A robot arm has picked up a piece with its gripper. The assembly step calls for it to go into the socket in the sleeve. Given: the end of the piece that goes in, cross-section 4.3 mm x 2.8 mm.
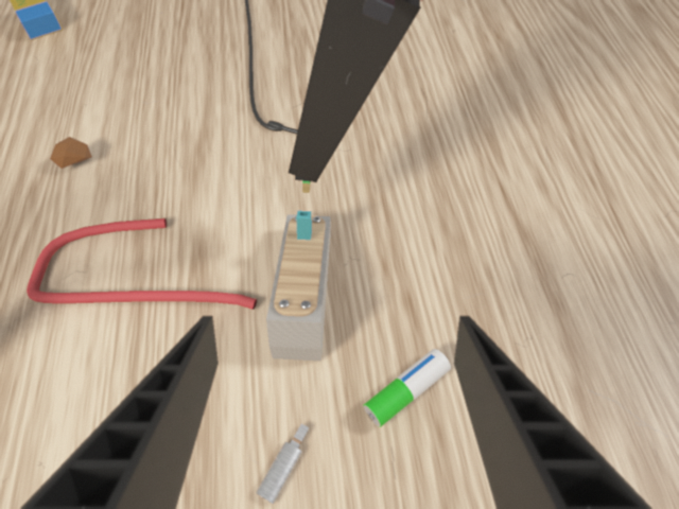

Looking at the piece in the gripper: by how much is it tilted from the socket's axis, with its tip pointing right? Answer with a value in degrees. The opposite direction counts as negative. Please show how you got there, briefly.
Tip at [306, 192]
10 mm back along its center line: [306, 176]
If it were straight, that would be at [305, 177]
The difference has a component of 1.2 px right
At about 1.83 px/mm, that's 1.2 / 1.83 = 0.7 mm
Its tail end leans asin(0.7 / 10) = 4° that way, so its tip points left
So: -4
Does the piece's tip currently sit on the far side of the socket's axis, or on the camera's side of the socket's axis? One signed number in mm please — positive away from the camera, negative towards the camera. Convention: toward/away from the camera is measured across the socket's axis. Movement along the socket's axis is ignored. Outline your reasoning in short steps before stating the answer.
Tip at [306, 192], socket at [303, 213]
Gap along the axis ≈ 11.9 mm
Pushed straight in, it lands at [306, 209]
Its miss has a component of 4.7 px away from the camera
Scale that way ≈ 1.07 px/mm
Offset = 4.7 / 1.07 = 4.4 mm
So: +4.4
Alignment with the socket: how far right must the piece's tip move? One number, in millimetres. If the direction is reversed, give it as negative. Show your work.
Tip at [306, 192], socket at [303, 213]
Gap along the axis ≈ 11.9 mm
Pushed straight in, it lands at [306, 209]
Its miss has a component of 2.7 px right
Scale that way ≈ 1.75 px/mm
Offset = 2.7 / 1.75 = 1.5 mm
So: -1.5
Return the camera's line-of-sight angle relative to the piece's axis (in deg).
60
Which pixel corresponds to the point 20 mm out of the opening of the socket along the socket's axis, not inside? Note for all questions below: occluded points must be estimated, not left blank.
[303, 184]
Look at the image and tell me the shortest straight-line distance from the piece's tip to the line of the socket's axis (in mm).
4.7
